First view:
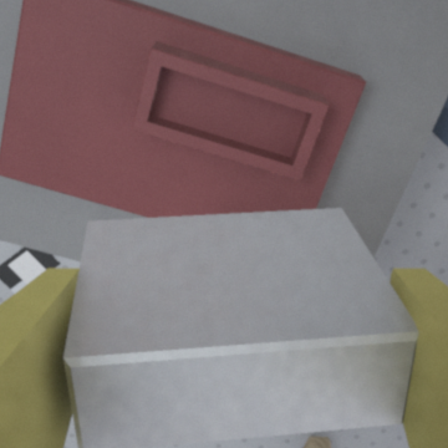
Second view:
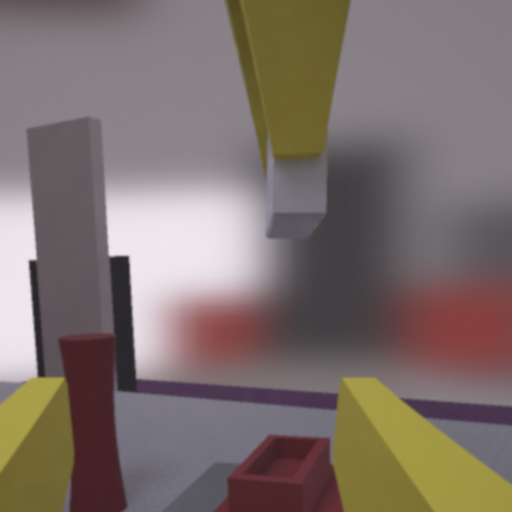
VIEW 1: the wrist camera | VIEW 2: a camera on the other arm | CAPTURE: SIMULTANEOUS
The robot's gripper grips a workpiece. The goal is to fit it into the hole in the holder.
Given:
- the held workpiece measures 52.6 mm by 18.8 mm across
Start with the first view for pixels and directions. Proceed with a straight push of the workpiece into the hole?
Not yet. Swing the workpiece's tail end 7.3° left and 3.0° up in the image, pivoting on its leading end. Roll it 17.4° clockwise, as seen from its tail end. Shift the workpiece 1.6 mm right and 5.7 mm up in the image. Then slide it straight in.
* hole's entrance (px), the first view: [229, 117]
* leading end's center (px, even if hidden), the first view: [217, 251]
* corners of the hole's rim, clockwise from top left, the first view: [161, 66], [312, 113], [293, 166], [146, 121]
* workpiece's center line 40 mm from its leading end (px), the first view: [242, 372]
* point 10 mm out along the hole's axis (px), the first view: [229, 125]
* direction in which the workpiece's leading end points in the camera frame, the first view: [-0.13, -0.48, 0.87]
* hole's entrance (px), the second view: [283, 455]
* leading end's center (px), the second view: [292, 228]
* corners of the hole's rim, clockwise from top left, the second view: [275, 437], [318, 439], [292, 477], [242, 474]
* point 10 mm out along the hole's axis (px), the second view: [282, 432]
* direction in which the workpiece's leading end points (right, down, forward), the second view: [-0.02, 1.00, 0.02]
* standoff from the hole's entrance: 92.7 mm
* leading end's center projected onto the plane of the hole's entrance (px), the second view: [297, 456]
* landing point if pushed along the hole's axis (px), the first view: [224, 134]
